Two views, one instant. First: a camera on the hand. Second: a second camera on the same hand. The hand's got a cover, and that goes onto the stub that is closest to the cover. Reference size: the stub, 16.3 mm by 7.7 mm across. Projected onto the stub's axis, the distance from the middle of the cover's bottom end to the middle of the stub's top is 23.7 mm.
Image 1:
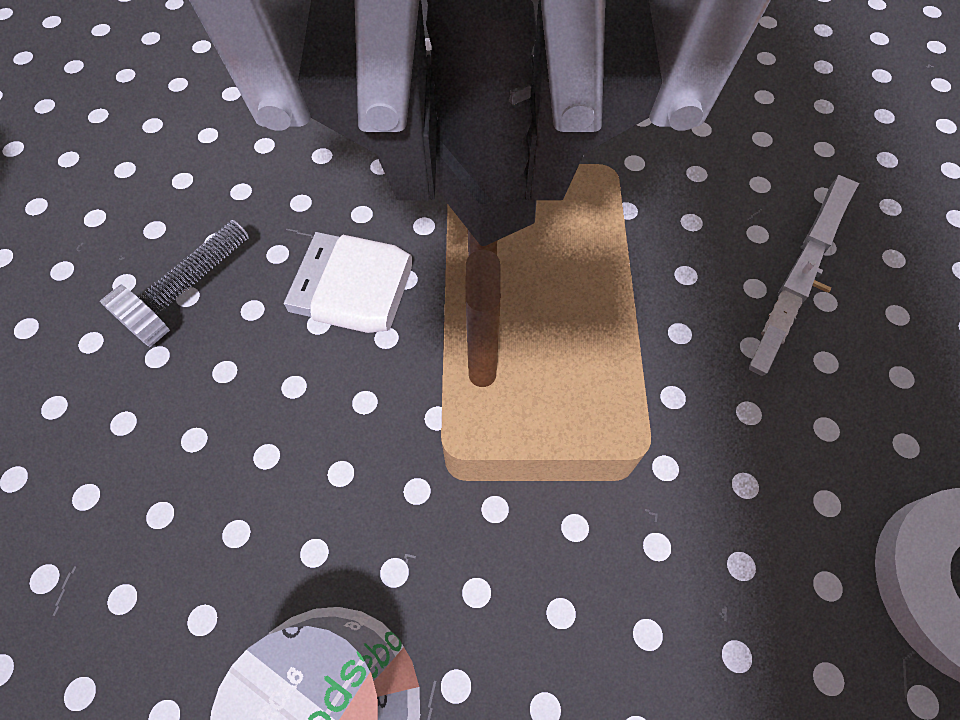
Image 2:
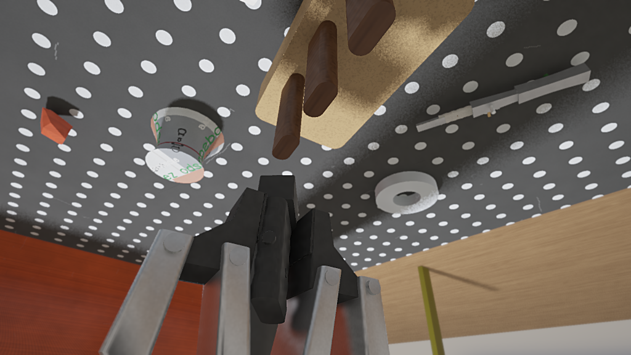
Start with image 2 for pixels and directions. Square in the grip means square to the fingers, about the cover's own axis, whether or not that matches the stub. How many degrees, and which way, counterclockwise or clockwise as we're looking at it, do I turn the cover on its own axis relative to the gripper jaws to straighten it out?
31 degrees clockwise
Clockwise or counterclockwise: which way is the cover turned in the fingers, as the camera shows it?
counterclockwise
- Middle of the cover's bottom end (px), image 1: [481, 201]
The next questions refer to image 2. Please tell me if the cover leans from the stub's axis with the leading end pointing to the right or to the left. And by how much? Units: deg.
Left, 1°
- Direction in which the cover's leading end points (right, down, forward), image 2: [0.00, -0.75, 0.66]
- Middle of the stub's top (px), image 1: [483, 279]
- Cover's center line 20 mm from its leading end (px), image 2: [275, 243]
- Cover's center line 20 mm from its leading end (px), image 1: [479, 110]
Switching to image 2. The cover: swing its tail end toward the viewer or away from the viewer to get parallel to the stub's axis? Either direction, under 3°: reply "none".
Away
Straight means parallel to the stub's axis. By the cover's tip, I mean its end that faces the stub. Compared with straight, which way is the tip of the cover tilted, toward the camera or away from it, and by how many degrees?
Away from the camera, 6°
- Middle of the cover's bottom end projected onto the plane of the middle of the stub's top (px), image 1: [481, 272]
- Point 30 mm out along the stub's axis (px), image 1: [483, 187]
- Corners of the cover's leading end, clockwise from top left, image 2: [259, 174], [294, 174], [298, 210], [268, 210]
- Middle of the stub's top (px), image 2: [285, 148]
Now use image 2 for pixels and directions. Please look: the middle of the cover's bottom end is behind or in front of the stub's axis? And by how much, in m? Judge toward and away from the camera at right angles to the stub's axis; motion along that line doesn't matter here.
In front, 0.002 m
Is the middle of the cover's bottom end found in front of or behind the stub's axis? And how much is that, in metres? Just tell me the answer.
In front, 0.002 m
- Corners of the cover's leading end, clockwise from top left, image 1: [428, 181], [480, 159], [536, 223], [482, 248]
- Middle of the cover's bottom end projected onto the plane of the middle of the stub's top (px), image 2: [286, 144]
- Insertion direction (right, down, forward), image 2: [0.03, -0.81, 0.59]
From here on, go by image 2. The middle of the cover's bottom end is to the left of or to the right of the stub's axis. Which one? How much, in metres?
0.000 m
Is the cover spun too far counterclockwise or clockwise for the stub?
Counterclockwise
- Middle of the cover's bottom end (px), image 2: [280, 193]
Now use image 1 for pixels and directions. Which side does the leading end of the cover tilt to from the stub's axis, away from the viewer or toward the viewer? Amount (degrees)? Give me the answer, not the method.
Toward, 6°
